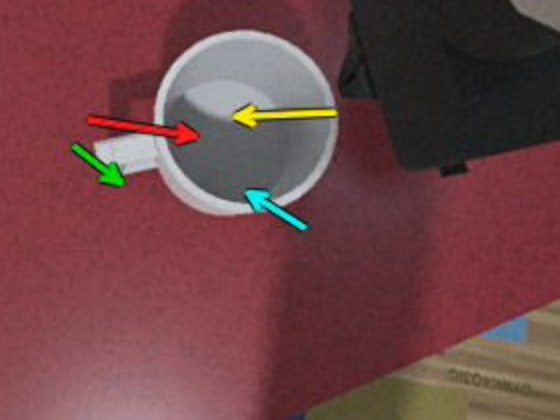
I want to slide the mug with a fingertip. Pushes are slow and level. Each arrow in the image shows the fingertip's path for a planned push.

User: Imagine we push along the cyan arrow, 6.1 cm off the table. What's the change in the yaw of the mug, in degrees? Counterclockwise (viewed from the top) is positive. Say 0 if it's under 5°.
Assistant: -16

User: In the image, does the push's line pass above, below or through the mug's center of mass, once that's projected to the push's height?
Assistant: Below it

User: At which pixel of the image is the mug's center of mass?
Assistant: [220, 137]

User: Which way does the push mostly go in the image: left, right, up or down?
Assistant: left

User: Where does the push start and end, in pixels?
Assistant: From [303, 227] to [248, 192]
